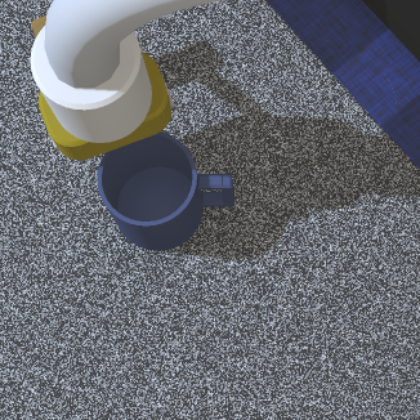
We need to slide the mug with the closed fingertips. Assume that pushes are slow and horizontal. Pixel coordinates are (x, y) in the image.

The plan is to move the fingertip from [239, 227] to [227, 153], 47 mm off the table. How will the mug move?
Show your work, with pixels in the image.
In the image, it goes mostly up.
The center of mass is at [161, 195].
The push's line passes right of the center of mass.
Pushing up, right of the center of mass, turns it counterclockwise.
Answer: It slides, and turns counterclockwise by about 35° (seen from above).
